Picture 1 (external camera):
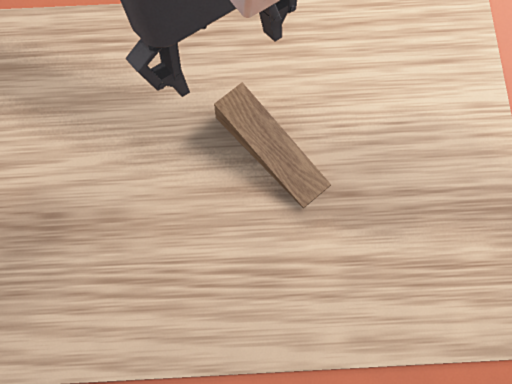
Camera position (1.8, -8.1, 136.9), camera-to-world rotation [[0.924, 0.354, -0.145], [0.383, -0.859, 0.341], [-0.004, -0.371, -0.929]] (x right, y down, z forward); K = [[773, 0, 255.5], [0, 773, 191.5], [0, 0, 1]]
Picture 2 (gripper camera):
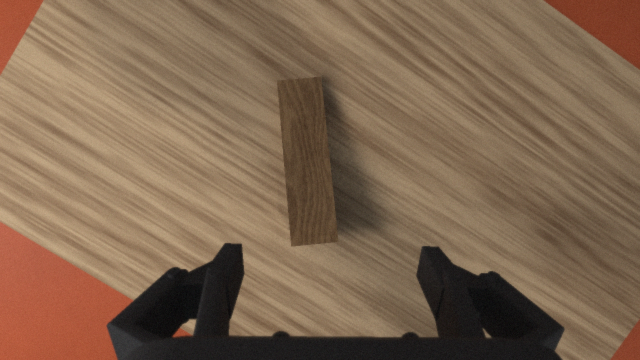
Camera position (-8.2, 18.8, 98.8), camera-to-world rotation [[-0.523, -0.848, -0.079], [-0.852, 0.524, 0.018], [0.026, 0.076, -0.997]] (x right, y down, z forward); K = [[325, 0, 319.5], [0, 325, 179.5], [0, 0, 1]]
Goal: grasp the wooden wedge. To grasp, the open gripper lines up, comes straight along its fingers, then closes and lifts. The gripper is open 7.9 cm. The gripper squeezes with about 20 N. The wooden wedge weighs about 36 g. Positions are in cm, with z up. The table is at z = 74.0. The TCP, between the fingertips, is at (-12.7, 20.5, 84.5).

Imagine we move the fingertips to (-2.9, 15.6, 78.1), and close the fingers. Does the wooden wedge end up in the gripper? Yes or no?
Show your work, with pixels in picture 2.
Open fingertips: (247, 53) and (375, 57)
Their height above the table: 4.1 cm
Way in: clear.
Between the pads: nothing. They close 6.3 cm to the side of it.
Answer: No
